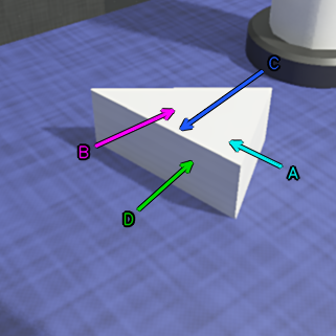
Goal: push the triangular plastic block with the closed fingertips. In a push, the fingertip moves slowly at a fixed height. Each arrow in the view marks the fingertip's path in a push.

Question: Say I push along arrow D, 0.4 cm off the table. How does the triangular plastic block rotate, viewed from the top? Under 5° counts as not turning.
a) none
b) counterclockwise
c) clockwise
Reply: a
